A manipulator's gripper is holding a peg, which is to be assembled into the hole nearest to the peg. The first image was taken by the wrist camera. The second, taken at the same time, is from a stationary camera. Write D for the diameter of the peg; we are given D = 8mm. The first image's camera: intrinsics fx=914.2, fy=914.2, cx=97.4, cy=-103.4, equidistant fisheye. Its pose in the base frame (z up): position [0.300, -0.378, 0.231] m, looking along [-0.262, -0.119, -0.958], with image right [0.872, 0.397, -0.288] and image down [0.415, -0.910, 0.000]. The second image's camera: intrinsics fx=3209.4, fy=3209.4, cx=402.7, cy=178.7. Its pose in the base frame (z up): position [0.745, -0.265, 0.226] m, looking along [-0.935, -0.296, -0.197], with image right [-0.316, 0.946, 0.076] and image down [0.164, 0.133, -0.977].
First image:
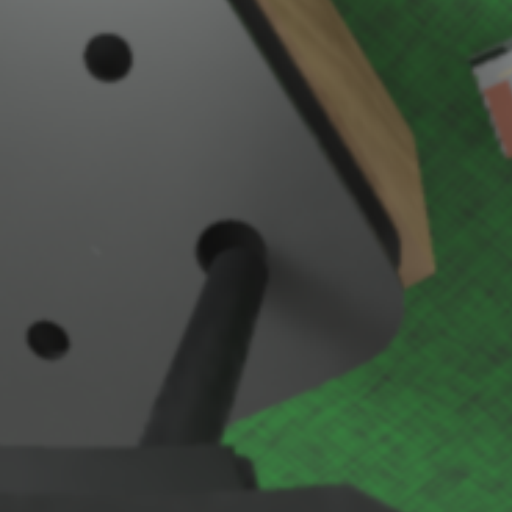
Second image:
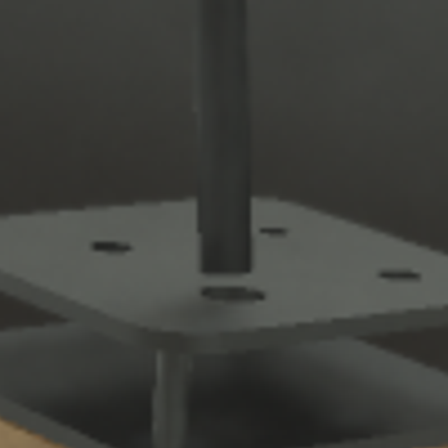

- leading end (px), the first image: (239, 274)
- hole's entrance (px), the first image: (231, 252)
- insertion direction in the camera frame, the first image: [0.29, 0.00, 0.96]
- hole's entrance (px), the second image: (232, 294)
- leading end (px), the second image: (225, 270)
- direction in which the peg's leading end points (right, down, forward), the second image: [0.01, 0.98, 0.20]
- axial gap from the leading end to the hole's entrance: 4.0 mm
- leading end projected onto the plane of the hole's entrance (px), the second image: (223, 296)
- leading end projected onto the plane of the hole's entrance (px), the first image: (243, 262)
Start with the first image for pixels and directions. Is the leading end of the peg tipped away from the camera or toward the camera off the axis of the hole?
toward
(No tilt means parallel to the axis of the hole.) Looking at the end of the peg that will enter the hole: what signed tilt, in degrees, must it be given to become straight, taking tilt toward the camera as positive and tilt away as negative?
-4.5°
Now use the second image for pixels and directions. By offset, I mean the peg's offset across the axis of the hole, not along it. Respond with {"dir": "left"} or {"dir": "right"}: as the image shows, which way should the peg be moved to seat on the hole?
{"dir": "right"}
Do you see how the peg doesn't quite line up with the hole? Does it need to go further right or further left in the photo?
It needs to go further right.
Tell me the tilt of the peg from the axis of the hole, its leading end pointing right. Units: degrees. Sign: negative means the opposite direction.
+4.7
